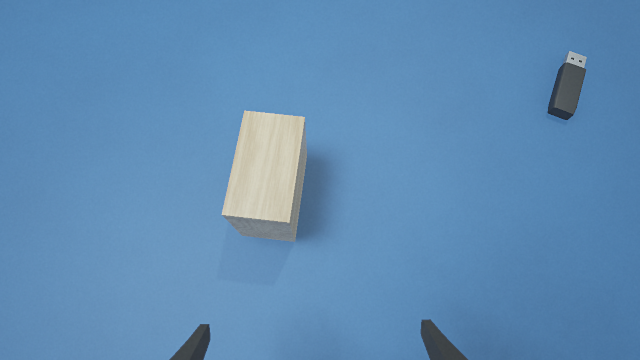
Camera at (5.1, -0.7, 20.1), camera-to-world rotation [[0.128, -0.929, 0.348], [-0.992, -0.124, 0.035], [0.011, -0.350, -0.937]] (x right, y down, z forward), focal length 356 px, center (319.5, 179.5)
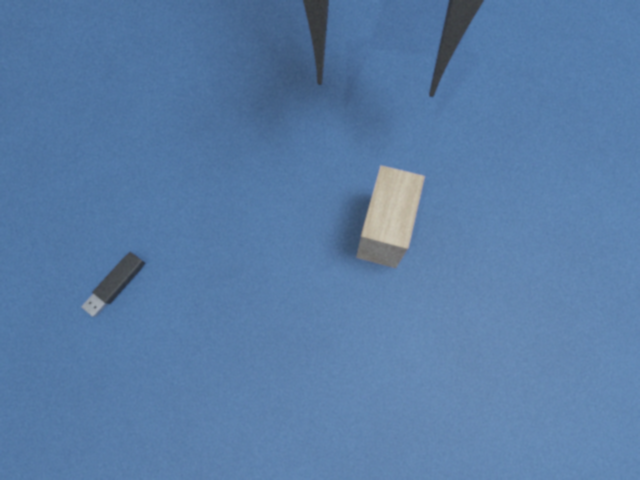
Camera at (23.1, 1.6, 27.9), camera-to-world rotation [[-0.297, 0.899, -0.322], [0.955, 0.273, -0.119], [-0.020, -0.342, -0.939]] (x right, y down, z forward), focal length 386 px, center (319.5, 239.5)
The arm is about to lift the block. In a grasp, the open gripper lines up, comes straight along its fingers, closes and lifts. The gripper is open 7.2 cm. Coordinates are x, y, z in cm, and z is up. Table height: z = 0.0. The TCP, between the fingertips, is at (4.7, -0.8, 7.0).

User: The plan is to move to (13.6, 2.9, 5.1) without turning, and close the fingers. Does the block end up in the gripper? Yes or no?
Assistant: No

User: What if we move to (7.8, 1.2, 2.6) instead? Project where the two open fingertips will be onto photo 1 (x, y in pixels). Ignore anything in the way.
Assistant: (211, 252) and (358, 249)

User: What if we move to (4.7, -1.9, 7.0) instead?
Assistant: (243, 335) and (454, 330)

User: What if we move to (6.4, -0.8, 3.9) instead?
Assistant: (239, 283) and (402, 280)

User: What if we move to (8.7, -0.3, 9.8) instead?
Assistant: (199, 188) and (435, 184)
